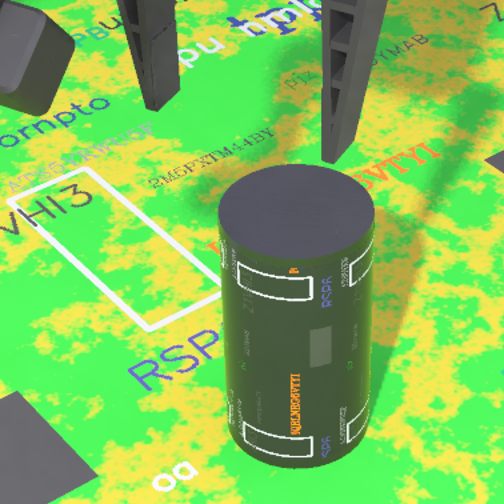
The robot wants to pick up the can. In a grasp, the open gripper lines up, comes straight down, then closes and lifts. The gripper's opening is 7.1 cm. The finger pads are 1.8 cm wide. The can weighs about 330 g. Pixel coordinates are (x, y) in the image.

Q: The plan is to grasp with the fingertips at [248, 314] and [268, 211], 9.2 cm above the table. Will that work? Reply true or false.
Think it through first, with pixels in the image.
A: Way in: clear.
The fingers overlap it by 3.0 cm from their tips.
Width at the pads: 6.3 cm
Once gripped, the pads press on it about 15° from head-on.
Weight: about 330 g
Center of mass: [297, 319], 1.7 cm horizontally from the middle of where it's gripped
The pads can hold that.
Answer: true
